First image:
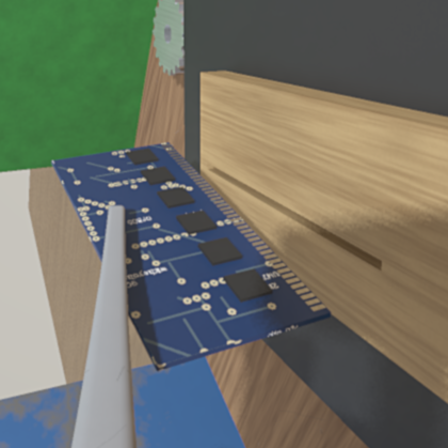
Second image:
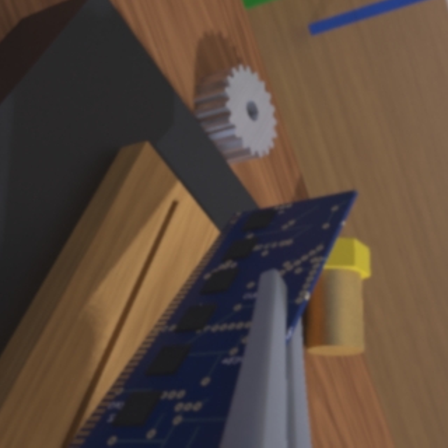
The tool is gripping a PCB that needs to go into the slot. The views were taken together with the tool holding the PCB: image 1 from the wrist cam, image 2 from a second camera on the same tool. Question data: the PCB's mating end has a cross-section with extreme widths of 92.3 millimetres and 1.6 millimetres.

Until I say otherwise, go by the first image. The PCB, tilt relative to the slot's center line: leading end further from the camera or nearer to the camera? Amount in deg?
Further, 1 deg
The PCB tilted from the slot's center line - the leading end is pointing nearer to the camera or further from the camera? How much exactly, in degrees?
Further, 1 deg
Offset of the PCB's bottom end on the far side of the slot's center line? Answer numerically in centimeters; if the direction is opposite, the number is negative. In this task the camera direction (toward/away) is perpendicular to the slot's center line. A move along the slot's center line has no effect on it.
0.01
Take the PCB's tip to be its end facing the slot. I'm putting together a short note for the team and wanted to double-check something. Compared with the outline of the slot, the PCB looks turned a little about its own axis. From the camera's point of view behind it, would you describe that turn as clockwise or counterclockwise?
Clockwise
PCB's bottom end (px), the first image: (231,209)
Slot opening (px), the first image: (273,203)
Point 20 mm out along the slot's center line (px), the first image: (217,212)
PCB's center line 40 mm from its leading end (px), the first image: (110,235)
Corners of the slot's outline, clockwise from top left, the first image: (208,163), (377,258), (377,268), (208,170)
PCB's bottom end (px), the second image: (163,315)
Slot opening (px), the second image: (121,321)
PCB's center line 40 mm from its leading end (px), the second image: (286,301)
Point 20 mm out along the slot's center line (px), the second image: (178,314)
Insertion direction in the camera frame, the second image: [-0.87, 0.23, 0.43]
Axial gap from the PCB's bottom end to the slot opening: 1.49 cm
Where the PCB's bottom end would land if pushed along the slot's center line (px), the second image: (122,321)
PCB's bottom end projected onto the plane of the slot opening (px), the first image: (273,203)
